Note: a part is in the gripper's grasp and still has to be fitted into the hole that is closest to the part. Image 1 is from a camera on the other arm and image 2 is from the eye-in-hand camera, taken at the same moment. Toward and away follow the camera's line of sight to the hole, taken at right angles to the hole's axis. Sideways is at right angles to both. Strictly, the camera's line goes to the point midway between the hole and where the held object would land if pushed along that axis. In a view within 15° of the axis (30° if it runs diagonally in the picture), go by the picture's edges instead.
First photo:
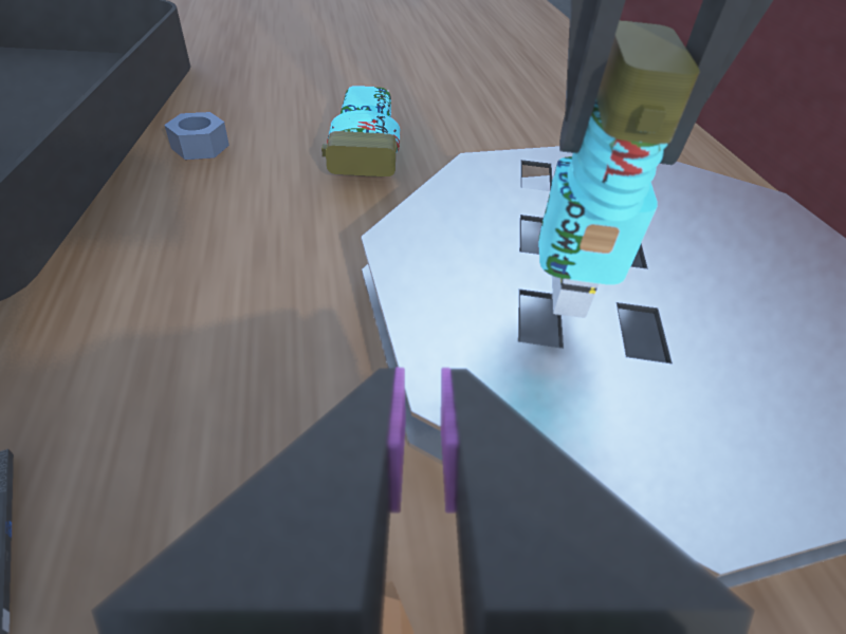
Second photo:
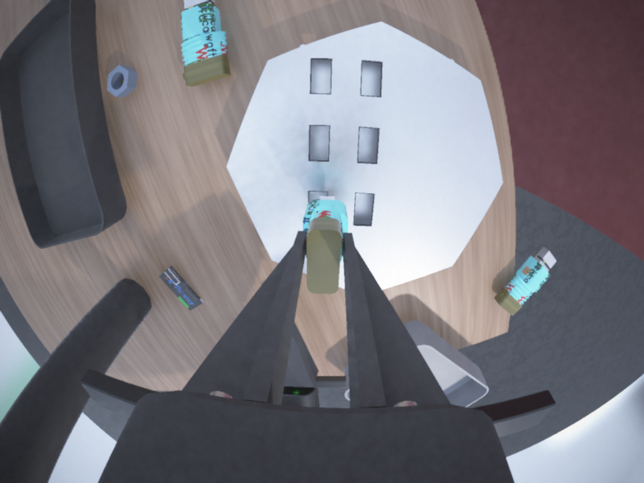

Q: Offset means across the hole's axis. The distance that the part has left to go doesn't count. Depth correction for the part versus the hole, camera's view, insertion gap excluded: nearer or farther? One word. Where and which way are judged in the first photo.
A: nearer

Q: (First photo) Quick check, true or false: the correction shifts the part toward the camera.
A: True

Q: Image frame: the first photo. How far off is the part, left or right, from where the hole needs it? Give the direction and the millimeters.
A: 6.2 mm right

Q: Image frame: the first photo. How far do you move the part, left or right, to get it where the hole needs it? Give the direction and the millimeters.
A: 6.2 mm left
